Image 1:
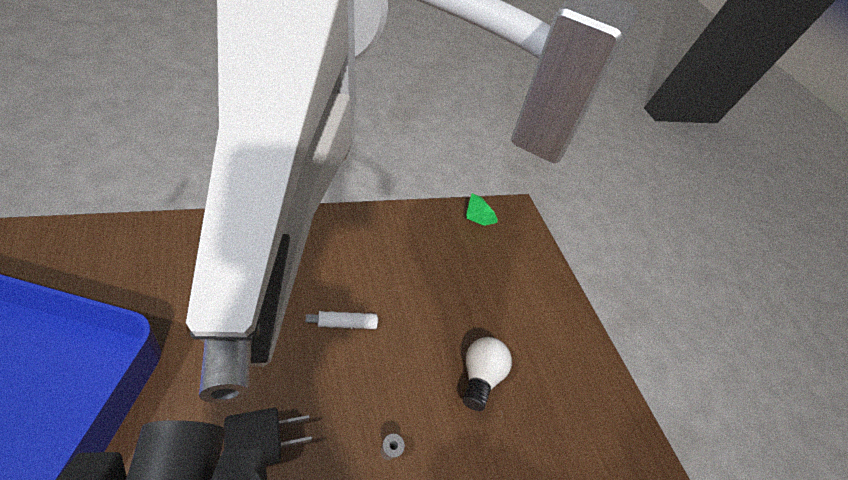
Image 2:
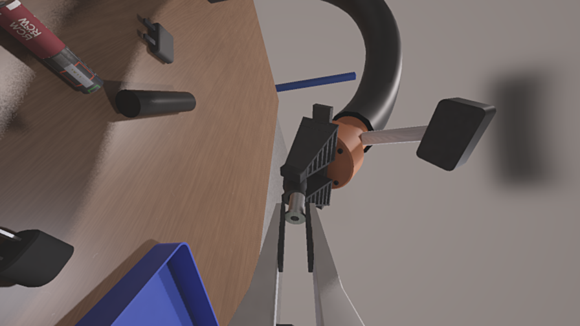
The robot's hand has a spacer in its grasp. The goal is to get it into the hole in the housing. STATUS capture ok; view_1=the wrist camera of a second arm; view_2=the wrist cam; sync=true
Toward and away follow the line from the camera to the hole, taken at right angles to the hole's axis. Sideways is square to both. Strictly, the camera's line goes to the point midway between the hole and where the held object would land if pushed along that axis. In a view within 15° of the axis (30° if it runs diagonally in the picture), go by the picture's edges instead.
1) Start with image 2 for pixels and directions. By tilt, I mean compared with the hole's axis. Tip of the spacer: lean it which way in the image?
Left

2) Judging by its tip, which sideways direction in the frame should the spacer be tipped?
Left

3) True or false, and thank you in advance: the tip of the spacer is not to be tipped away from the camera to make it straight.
False

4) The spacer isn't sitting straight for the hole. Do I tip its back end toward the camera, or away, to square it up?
Toward

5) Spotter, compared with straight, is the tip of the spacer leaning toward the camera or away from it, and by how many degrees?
Toward the camera, 9°

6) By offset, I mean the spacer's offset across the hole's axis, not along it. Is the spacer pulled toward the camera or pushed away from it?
pulled

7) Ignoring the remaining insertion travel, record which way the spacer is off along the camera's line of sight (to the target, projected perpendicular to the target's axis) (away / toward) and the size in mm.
Toward, 7 mm

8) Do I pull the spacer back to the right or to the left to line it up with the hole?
left

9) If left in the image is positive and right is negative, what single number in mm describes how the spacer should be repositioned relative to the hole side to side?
+2 mm

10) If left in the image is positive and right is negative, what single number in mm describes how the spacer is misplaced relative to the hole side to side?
-2 mm
